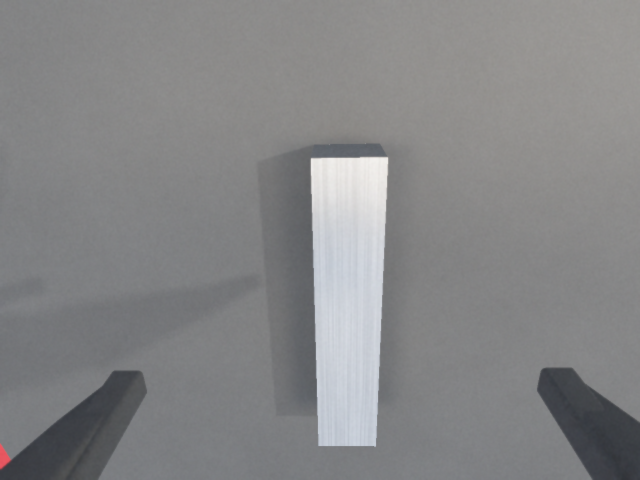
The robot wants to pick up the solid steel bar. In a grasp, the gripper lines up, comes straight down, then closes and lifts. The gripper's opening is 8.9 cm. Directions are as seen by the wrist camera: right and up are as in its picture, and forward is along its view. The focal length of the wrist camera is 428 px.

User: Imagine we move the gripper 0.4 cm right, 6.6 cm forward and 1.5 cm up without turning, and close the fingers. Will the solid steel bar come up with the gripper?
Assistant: No.
